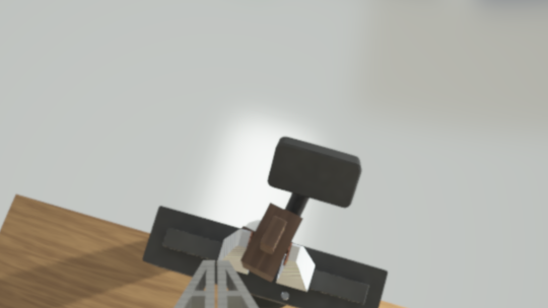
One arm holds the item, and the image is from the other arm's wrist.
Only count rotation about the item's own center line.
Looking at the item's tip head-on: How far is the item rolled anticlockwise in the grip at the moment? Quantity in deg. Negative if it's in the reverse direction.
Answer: -11
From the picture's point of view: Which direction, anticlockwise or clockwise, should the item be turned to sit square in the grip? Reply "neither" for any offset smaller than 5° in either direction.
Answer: anticlockwise
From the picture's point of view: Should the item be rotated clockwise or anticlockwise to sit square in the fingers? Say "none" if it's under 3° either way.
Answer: anticlockwise
